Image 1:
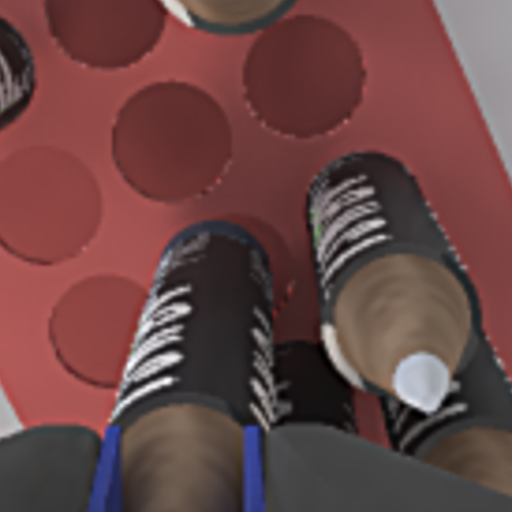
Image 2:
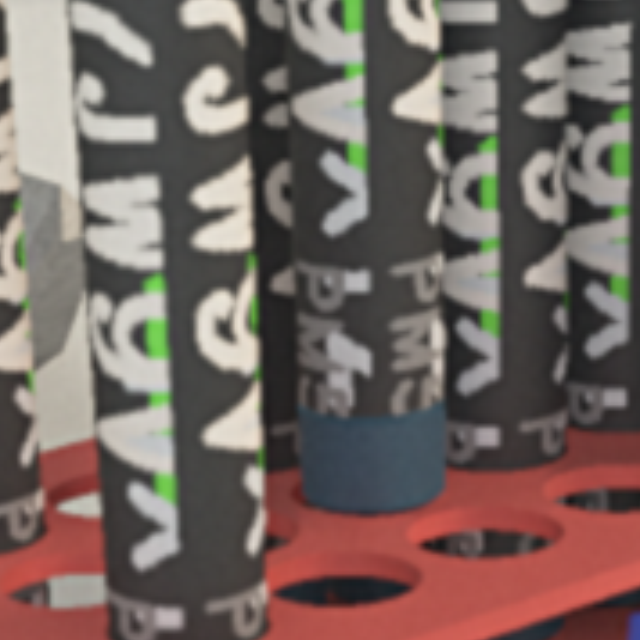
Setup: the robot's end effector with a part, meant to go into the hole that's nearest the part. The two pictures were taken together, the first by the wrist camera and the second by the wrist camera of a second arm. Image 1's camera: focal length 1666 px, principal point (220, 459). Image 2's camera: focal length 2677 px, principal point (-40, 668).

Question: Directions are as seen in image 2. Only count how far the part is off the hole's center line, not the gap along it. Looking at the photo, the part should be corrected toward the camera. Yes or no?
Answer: No

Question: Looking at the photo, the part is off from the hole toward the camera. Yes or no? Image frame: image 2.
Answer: Yes

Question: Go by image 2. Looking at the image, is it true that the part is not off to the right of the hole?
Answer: No

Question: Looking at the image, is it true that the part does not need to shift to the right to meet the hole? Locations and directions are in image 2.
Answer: Yes

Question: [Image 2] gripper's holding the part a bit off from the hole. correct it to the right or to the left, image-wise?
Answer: to the left
